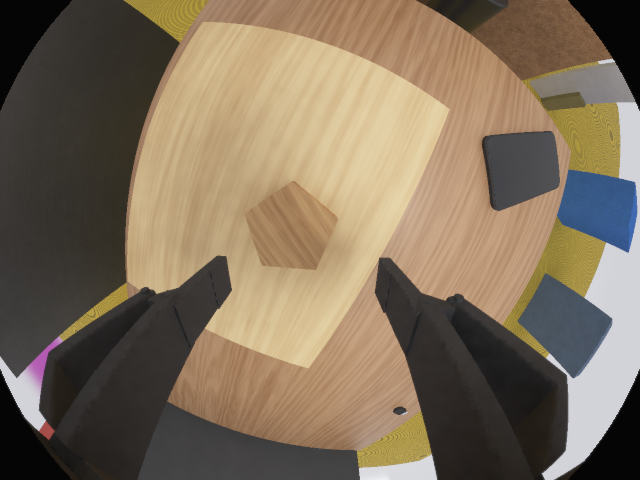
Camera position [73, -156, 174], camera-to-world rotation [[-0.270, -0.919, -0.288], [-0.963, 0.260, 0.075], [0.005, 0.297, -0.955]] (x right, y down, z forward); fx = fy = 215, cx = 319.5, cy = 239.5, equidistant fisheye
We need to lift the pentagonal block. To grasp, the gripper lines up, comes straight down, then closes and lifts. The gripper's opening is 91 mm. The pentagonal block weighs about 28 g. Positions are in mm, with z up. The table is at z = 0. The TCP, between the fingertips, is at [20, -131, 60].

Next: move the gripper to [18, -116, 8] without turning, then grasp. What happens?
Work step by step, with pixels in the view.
Open fingertips: [238, 253] and [345, 254]
Their height above the table: 8 mm
Way in: clear.
The fingers overlap it by 5 mm from their tips.
Width at the pads: 59 mm
Once gripped, the pads press on it about 20° from head-on.
Weight: about 28 g
Center of mass: [290, 229], 22 mm horizontally from the middle of where it's gripped
The pads can hold that.
Answer: It's held firmly, and lifts cleanly.

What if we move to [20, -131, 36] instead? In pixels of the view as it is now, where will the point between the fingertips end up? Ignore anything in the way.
[303, 260]

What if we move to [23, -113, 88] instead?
[262, 305]

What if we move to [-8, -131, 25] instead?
[315, 286]

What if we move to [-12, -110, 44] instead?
[289, 310]

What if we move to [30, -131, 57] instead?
[296, 260]
